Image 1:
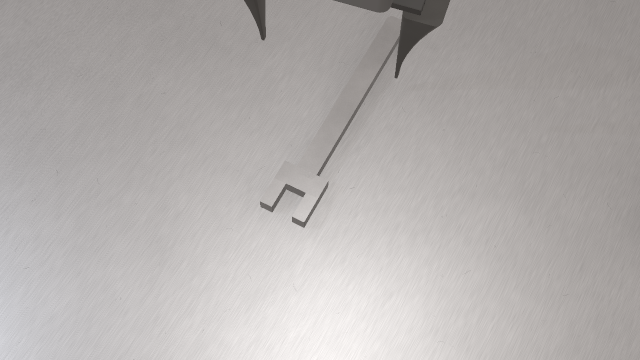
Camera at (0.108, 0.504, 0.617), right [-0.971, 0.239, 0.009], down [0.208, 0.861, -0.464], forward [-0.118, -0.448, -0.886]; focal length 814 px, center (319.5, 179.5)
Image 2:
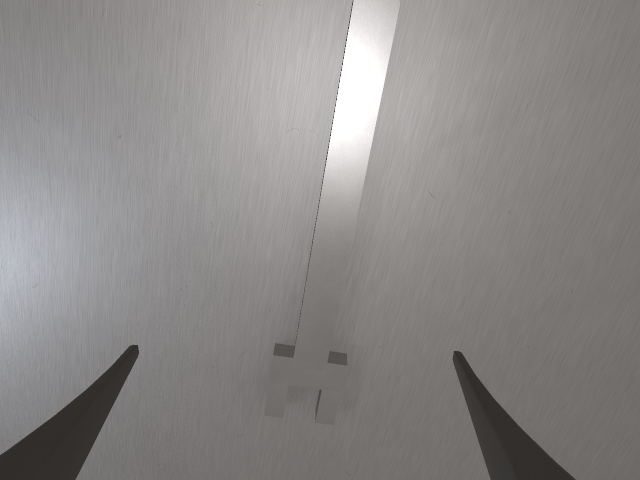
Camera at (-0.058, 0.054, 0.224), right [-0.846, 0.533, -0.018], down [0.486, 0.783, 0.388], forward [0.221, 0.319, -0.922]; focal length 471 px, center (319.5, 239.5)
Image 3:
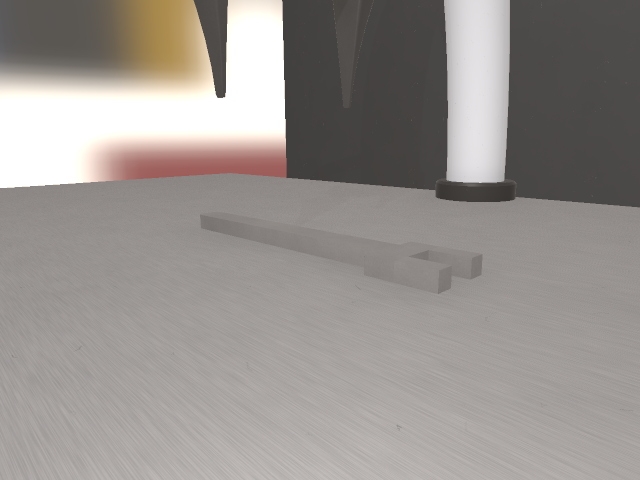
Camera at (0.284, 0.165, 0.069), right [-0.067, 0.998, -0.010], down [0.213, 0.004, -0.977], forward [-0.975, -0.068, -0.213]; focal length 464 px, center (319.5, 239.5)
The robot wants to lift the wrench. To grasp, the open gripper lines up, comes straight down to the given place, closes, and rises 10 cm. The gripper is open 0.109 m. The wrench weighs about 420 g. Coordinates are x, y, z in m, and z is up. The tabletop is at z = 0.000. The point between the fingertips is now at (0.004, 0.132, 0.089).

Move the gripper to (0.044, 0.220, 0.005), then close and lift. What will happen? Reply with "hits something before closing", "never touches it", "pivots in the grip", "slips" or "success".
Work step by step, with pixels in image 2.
Open fingertips: (238, 398) and (423, 402)
Their height above the table: 0.005 m
Way in: clear.
The fingers overlap it by 0.006 m from their tips.
Width at the pads: 0.041 m
Once gripped, the pads press on it head-on.
Weight: about 420 g
Center of mass: (328, 259), 0.093 m horizontally from the middle of where it's gripped
That's more twist than the pads can resist.
Answer: pivots in the grip
